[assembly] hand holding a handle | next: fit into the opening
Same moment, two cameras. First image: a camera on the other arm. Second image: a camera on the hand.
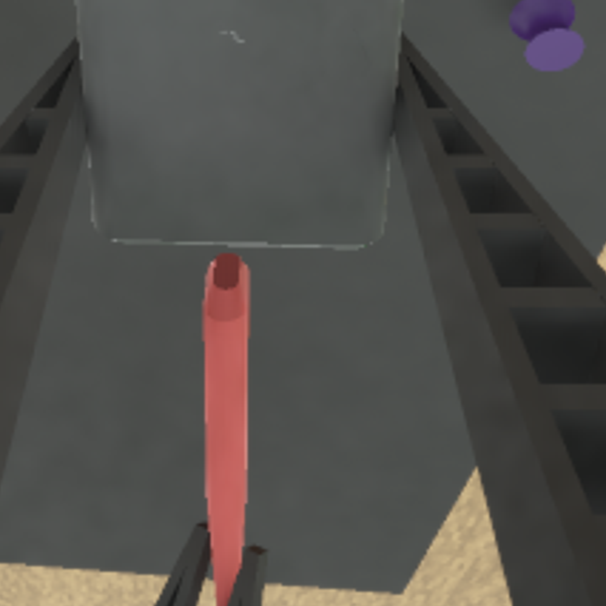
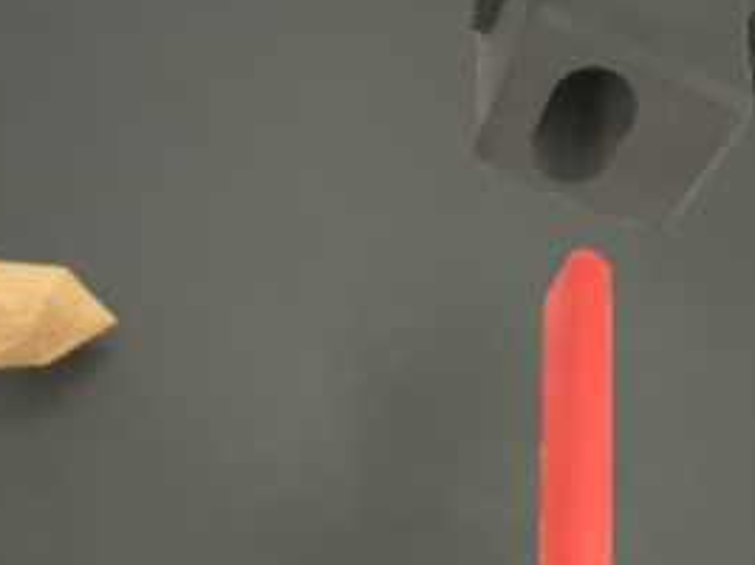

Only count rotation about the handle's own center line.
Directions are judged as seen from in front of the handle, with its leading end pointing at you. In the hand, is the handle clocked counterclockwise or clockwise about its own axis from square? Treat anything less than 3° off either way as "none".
counterclockwise
